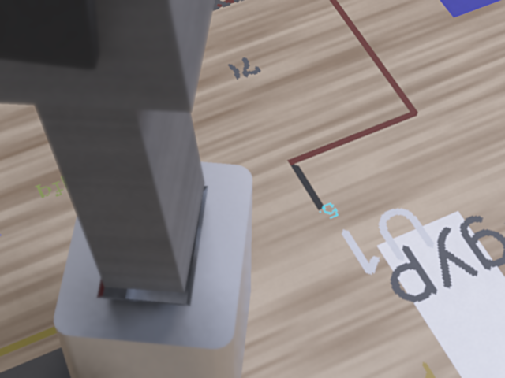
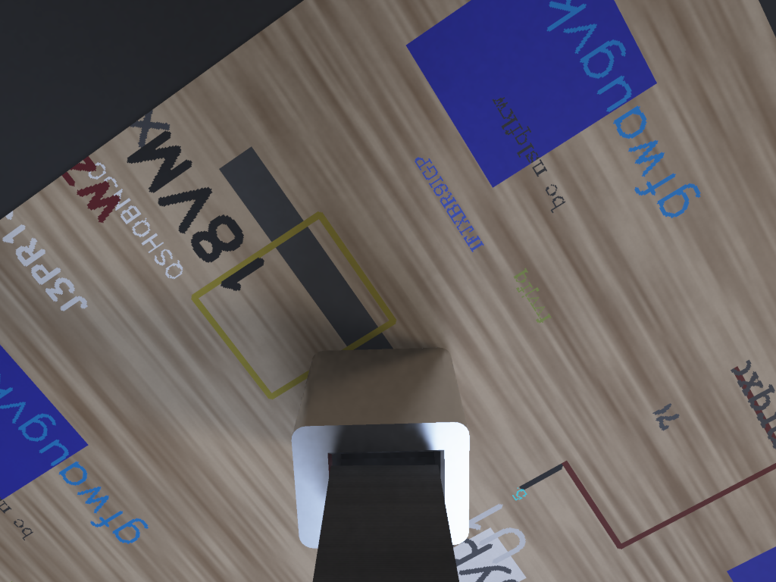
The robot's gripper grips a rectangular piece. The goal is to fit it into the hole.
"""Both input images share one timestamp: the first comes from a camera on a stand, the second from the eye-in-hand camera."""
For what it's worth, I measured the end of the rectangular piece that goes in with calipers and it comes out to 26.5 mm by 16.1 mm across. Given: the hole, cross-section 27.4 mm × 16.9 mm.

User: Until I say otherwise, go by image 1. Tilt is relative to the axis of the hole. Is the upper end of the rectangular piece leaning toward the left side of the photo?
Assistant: Yes

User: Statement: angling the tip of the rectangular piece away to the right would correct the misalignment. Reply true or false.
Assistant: false

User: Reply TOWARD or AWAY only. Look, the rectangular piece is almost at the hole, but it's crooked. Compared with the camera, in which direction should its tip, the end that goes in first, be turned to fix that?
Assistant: AWAY

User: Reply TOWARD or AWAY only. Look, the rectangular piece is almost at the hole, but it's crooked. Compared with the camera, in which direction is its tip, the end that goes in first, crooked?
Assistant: TOWARD

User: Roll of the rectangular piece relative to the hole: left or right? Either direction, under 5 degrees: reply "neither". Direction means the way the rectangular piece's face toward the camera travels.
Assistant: neither

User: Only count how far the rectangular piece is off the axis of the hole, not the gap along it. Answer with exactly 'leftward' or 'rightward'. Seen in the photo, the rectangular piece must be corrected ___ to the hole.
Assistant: leftward

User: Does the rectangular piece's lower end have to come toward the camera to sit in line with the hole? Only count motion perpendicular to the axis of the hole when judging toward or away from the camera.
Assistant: No
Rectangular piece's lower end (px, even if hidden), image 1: (156, 236)
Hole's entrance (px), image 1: (154, 240)
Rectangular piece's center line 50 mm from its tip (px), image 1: (110, 72)
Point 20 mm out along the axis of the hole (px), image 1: (147, 185)
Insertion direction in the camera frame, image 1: [-0.01, 0.56, 0.83]
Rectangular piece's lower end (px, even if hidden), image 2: (384, 493)
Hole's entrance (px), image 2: (387, 484)
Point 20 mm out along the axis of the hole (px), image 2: (387, 533)
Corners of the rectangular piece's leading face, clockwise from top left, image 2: (335, 467), (433, 467), (433, 518), (336, 519)
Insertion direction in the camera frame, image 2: [0.00, -0.30, 0.96]
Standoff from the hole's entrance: 3 mm
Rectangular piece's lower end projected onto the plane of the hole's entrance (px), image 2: (384, 487)
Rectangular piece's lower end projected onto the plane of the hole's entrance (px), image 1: (157, 243)
